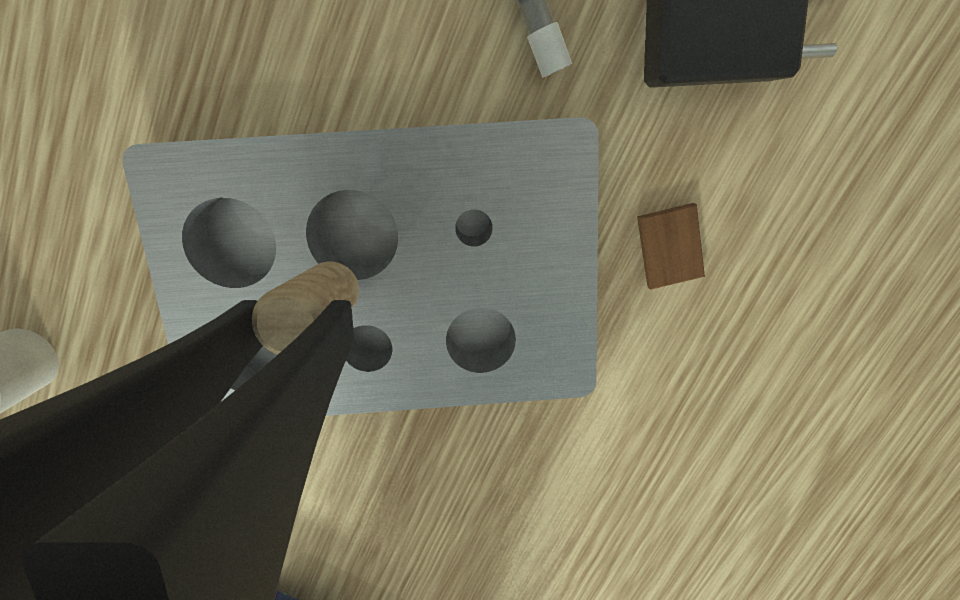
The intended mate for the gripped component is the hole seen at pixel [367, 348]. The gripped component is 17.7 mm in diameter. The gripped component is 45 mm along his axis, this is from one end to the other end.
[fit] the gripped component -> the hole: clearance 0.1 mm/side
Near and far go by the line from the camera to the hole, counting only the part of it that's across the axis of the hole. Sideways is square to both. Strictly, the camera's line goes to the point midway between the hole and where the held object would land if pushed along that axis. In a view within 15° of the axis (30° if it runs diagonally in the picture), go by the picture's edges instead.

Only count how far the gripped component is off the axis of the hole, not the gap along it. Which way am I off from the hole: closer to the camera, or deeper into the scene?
Closer to the camera.
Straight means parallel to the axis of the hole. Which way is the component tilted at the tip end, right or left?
Right
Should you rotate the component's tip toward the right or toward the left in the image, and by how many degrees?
Toward the left, 3.6°
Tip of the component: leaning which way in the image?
Right
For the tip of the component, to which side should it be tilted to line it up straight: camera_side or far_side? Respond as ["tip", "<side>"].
["tip", "camera_side"]
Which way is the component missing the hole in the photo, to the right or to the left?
It's missing it to the left.
